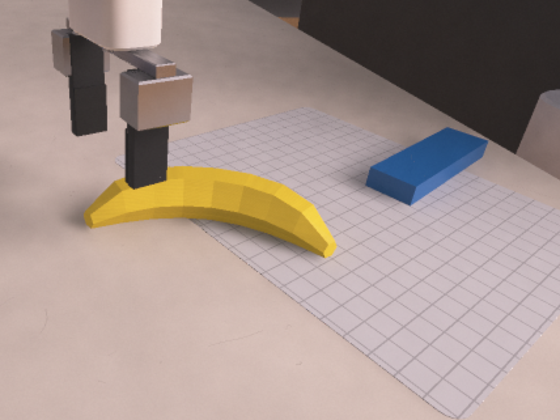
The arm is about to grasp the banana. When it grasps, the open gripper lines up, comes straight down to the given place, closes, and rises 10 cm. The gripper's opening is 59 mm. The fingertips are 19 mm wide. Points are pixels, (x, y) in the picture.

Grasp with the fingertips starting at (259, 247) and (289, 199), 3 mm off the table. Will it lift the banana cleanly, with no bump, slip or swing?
Yes
